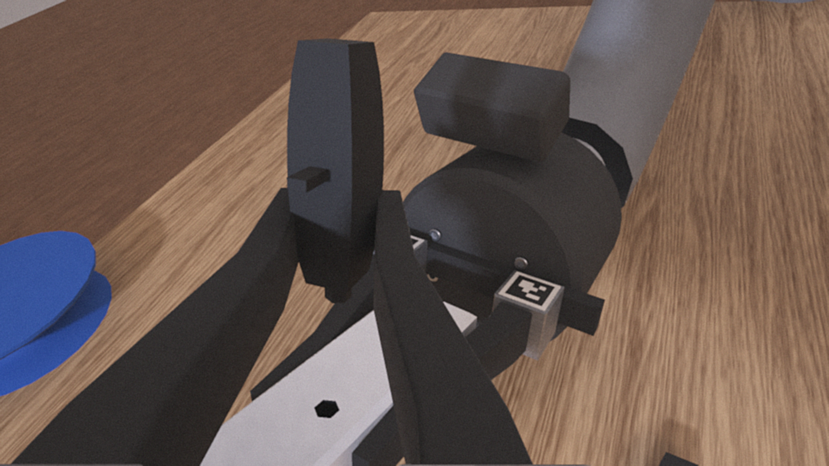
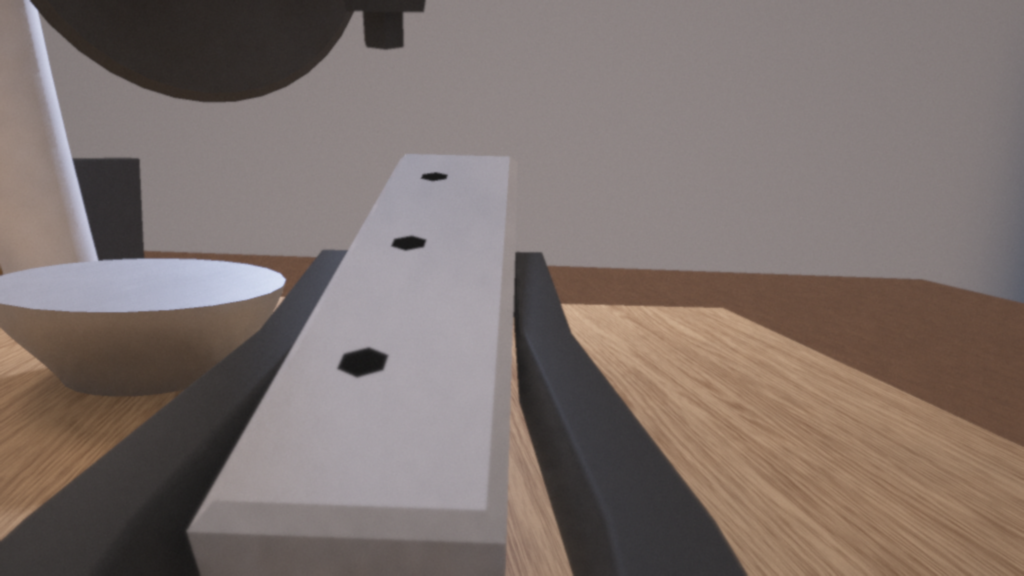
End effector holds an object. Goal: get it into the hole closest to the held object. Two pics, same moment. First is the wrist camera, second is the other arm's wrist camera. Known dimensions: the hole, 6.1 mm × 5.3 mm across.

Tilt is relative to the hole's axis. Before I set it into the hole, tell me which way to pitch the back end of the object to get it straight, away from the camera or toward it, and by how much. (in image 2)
Away from the camera by 4°

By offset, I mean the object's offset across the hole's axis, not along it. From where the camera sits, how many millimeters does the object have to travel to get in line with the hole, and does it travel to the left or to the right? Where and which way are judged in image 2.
2 mm, to the right

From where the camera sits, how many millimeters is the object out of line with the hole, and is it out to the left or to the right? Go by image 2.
2 mm, to the left

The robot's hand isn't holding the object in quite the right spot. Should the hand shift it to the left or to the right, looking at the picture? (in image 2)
It should shift it to the right.

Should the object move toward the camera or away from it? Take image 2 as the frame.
away
